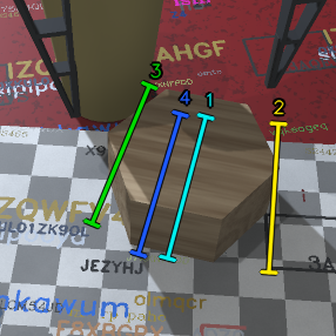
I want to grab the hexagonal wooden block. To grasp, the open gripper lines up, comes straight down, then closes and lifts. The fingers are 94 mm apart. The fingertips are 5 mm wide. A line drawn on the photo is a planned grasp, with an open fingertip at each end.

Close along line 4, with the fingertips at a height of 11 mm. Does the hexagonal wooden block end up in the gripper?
Yes
